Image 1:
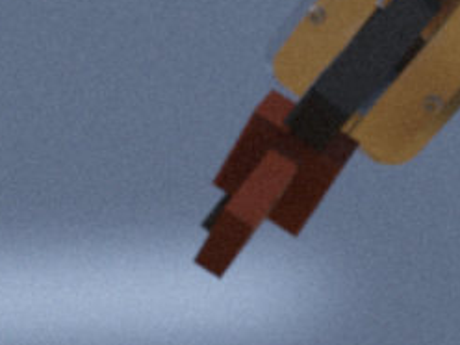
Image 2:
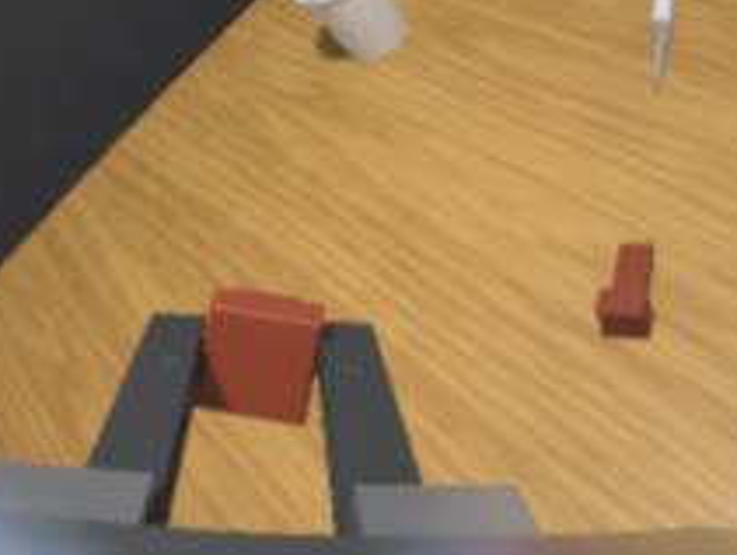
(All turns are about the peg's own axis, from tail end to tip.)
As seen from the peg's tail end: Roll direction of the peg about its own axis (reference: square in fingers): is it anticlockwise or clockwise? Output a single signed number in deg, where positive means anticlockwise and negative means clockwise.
-6
